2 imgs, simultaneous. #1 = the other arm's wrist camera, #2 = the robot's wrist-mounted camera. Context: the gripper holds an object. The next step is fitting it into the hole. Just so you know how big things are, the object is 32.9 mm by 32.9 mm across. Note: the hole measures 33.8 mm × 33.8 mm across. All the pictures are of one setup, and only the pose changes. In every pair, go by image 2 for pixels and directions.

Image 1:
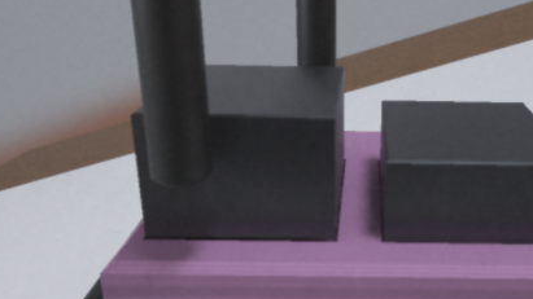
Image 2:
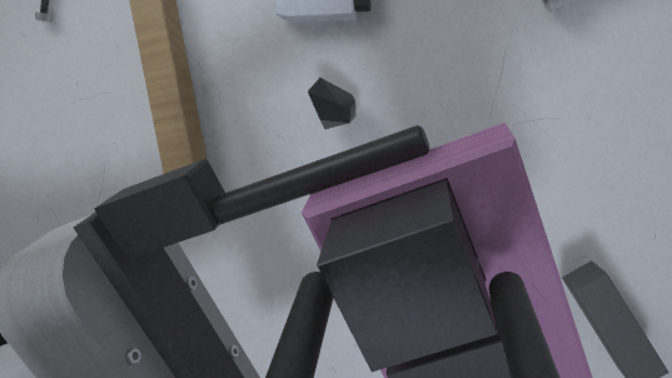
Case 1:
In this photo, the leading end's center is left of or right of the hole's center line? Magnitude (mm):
Left, 0.1 mm
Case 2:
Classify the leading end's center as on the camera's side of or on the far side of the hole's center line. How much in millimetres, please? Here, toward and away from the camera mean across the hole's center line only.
Far side, 0.1 mm
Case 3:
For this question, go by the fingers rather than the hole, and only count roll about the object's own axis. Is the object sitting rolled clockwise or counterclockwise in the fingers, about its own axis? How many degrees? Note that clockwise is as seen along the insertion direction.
Counterclockwise, 20.6°
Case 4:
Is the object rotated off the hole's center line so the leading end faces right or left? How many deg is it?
Left, 0.2°
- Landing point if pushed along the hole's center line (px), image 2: (409, 250)
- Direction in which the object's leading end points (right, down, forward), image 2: [0.01, -0.33, 0.94]

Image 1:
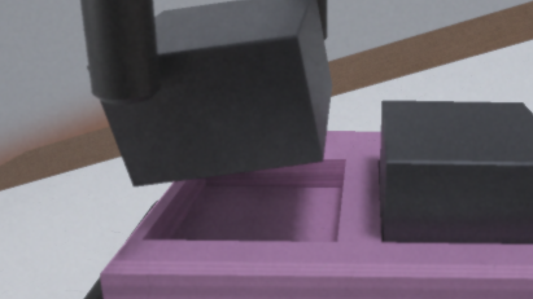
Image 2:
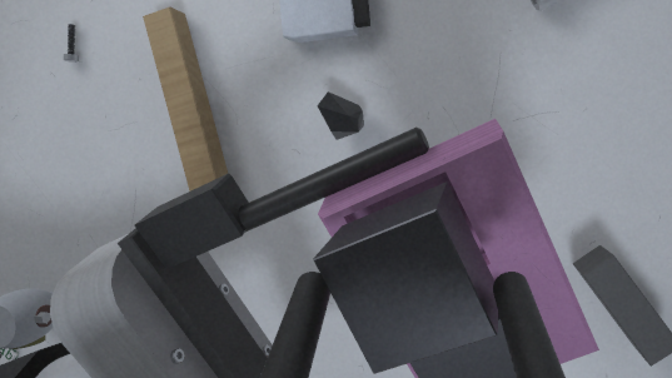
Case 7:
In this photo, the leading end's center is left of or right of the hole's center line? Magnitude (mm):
Right, 0.2 mm
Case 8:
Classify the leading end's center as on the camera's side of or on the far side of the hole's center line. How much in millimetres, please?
Camera's side, 2.4 mm
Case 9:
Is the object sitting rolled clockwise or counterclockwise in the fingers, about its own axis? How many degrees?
Counterclockwise, 25.9°
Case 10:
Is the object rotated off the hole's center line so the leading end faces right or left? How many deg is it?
Right, 9.8°
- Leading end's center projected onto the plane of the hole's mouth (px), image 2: (418, 233)
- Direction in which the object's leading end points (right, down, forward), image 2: [0.19, -0.23, 0.95]

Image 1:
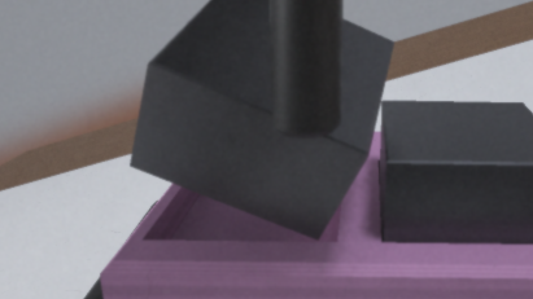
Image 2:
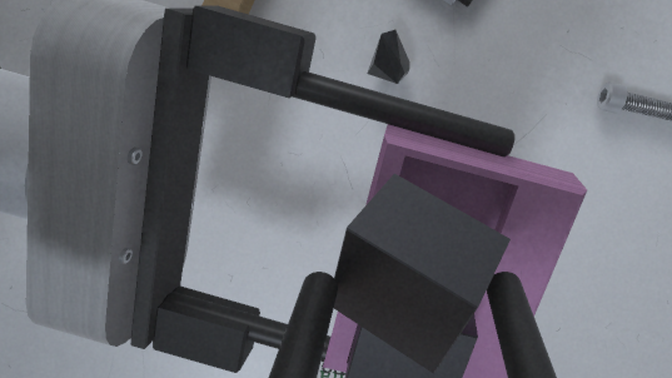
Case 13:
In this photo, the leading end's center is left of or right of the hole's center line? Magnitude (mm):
Left, 3.8 mm
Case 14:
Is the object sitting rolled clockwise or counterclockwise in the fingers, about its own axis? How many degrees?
Clockwise, 16.1°
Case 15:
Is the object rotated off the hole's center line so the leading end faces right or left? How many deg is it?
Right, 26.7°
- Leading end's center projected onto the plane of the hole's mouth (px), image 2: (432, 222)
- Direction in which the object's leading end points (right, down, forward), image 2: [0.46, -0.52, 0.72]

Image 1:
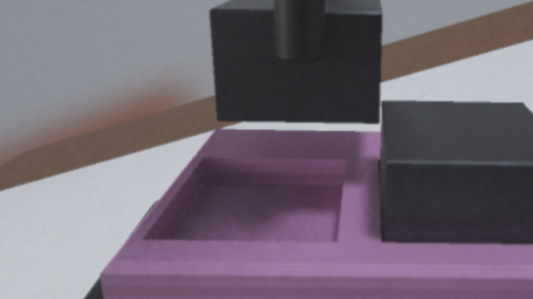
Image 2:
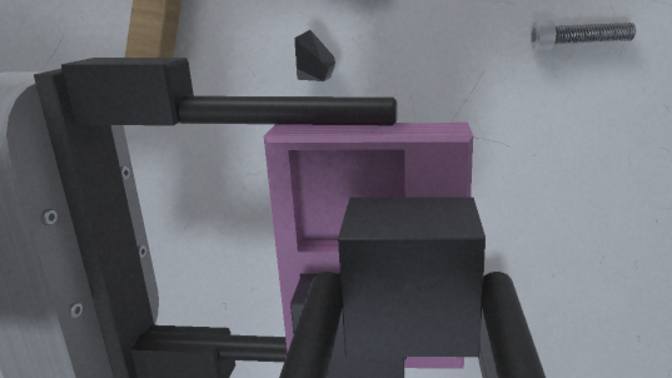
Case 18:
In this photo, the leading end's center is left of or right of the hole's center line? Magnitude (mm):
Right, 19.8 mm
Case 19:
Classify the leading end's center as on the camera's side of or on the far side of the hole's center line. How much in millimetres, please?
Far side, 5.1 mm
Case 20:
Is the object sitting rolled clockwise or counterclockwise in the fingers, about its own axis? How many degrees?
0.0°
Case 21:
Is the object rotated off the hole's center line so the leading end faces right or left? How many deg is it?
0.0°
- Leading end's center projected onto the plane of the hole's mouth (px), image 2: (411, 226)
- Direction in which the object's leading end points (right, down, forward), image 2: [0.01, -0.34, 0.94]

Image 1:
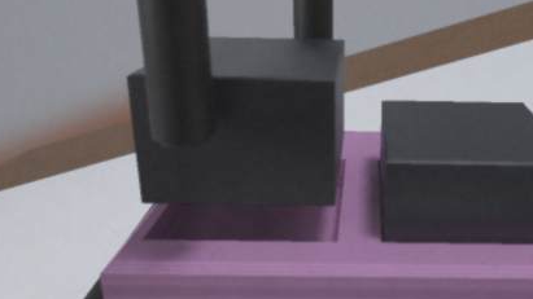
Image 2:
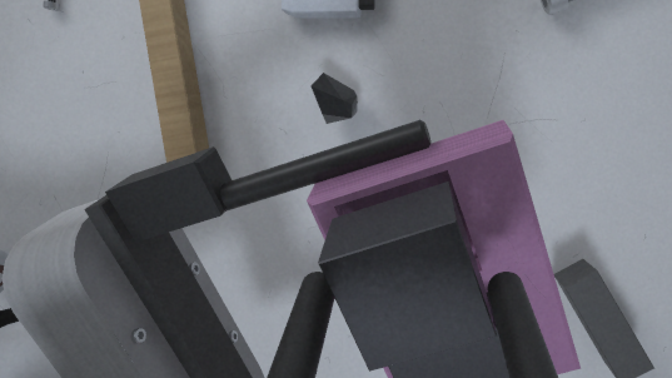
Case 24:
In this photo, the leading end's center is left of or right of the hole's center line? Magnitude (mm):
0.0 mm
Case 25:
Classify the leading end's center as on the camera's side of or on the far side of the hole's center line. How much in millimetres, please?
0.0 mm
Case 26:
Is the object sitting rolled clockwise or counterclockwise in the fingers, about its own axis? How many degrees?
Counterclockwise, 19.0°
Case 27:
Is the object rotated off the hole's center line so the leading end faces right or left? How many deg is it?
Left, 0.3°
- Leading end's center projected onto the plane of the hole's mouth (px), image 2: (409, 239)
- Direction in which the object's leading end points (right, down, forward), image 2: [0.01, -0.33, 0.94]
